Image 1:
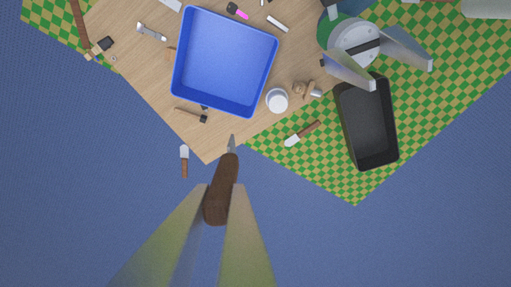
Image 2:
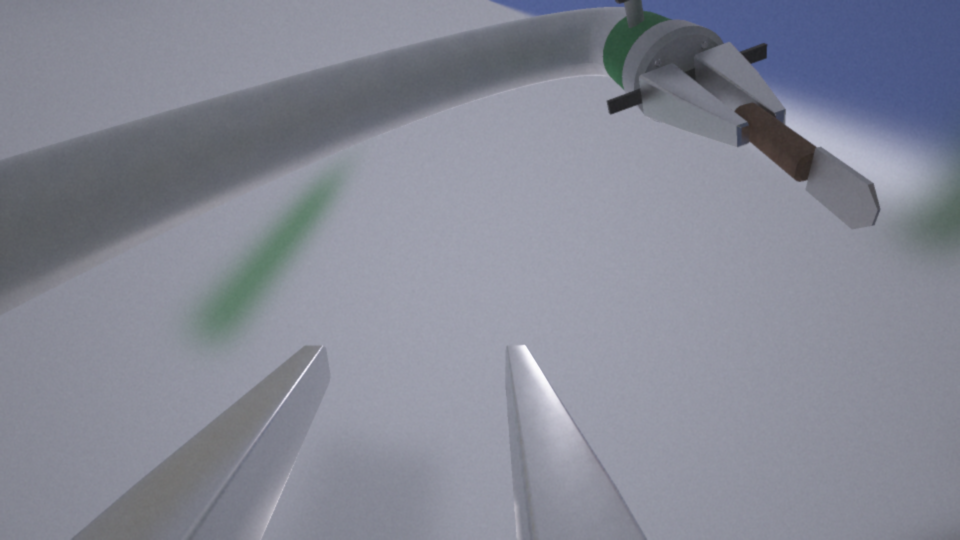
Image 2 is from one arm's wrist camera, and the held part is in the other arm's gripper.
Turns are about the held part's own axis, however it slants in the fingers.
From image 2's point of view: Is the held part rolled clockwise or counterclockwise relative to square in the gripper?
clockwise

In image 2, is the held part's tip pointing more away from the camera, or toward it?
toward

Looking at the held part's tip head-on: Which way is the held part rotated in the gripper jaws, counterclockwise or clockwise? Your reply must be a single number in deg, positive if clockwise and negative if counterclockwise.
4.6

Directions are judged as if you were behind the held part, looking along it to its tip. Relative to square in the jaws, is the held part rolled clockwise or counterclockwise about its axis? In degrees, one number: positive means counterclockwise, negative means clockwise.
4.6

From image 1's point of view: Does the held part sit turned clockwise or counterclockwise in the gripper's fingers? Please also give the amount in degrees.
counterclockwise, 4.6°
